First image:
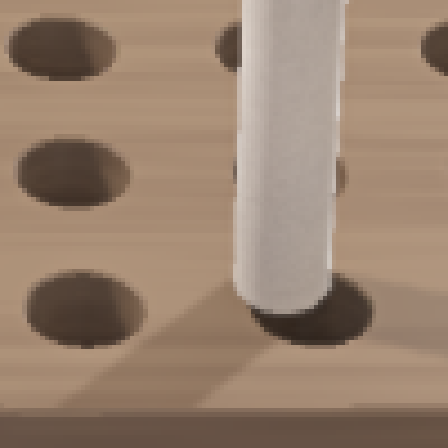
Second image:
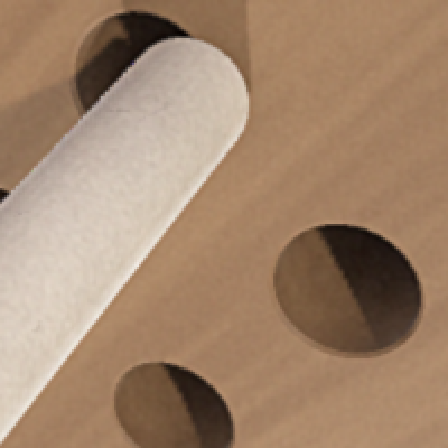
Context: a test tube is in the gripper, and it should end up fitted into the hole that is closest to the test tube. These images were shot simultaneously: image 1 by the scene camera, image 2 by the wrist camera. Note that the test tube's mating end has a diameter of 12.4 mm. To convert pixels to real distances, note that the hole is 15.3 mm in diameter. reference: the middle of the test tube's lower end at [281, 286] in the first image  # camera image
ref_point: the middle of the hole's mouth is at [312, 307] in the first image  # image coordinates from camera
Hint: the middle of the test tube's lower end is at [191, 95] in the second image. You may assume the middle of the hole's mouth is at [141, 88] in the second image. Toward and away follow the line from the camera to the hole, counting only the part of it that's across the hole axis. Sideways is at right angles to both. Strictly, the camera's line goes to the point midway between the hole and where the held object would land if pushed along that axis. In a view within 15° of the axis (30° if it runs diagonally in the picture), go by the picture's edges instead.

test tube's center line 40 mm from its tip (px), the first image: [293, 22]
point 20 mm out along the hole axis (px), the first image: [325, 180]
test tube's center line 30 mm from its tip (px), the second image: [61, 246]
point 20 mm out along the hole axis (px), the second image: [51, 185]
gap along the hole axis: 0.4 mm
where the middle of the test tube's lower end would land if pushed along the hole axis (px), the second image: [192, 94]
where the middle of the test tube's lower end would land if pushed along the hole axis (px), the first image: [281, 288]
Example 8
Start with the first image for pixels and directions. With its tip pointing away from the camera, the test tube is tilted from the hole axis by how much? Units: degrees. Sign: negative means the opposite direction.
0
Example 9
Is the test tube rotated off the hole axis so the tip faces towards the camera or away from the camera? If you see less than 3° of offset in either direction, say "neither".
neither
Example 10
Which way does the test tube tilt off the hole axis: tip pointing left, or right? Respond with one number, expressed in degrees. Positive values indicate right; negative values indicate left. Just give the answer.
2
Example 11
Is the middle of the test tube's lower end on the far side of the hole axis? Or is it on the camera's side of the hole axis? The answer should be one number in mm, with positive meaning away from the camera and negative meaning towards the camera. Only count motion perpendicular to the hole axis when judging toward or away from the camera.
3.3
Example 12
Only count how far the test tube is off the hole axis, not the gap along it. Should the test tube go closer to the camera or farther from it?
Closer
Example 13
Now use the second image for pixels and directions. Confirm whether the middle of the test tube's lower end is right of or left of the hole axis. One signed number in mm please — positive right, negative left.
4.1
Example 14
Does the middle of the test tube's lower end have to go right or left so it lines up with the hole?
left
